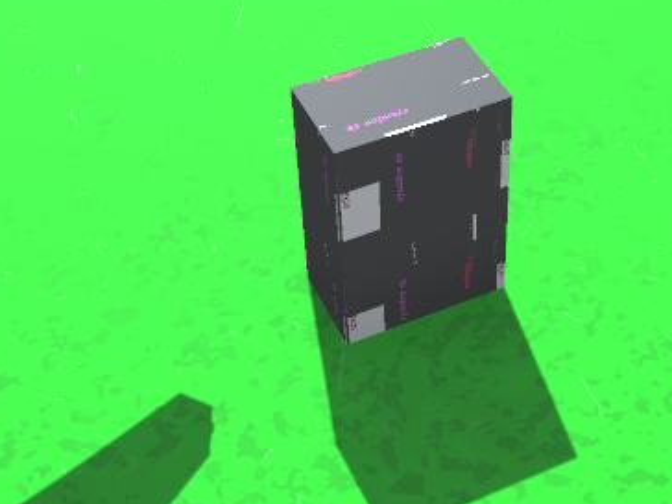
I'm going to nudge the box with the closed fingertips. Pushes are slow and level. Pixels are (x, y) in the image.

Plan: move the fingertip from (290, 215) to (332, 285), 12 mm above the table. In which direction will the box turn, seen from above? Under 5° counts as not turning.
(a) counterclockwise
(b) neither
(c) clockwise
a
